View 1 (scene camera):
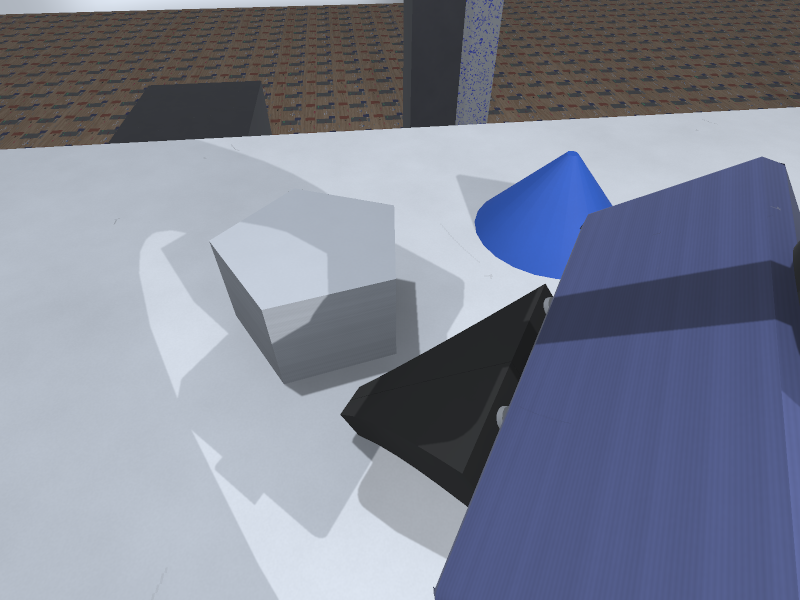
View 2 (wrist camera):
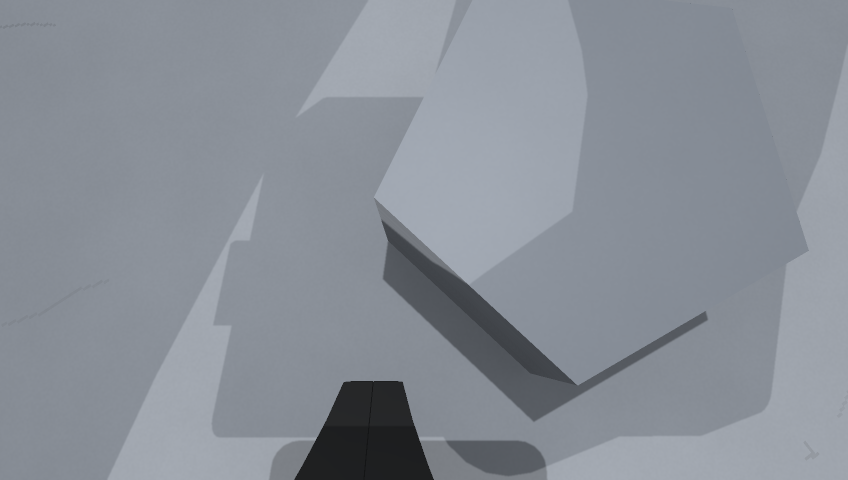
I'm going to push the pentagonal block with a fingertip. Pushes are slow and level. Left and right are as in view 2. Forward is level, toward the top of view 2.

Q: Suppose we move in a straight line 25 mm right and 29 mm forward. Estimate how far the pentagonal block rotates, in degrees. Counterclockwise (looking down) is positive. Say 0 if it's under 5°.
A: 0
